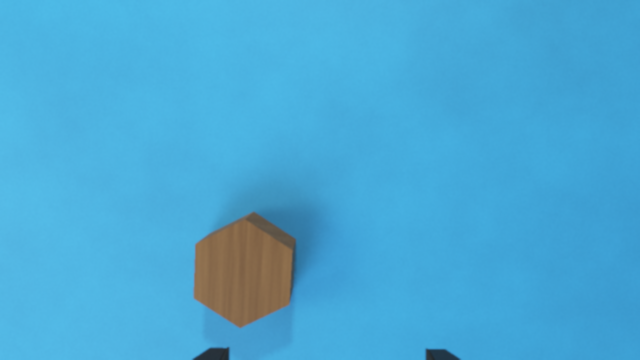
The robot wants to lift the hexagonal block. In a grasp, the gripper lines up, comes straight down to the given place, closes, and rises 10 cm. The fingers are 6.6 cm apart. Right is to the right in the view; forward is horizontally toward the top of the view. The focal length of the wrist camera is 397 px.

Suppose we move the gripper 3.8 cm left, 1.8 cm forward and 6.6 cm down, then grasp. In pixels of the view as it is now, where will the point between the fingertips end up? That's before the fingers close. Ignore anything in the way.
(250, 251)

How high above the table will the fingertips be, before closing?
0.9 cm

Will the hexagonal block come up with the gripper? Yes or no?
Yes

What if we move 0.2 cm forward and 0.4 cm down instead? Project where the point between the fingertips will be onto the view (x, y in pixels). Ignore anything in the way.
(327, 342)

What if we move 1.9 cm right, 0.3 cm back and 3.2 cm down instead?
(371, 322)

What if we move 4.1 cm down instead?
(327, 306)

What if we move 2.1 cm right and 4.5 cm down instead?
(374, 302)
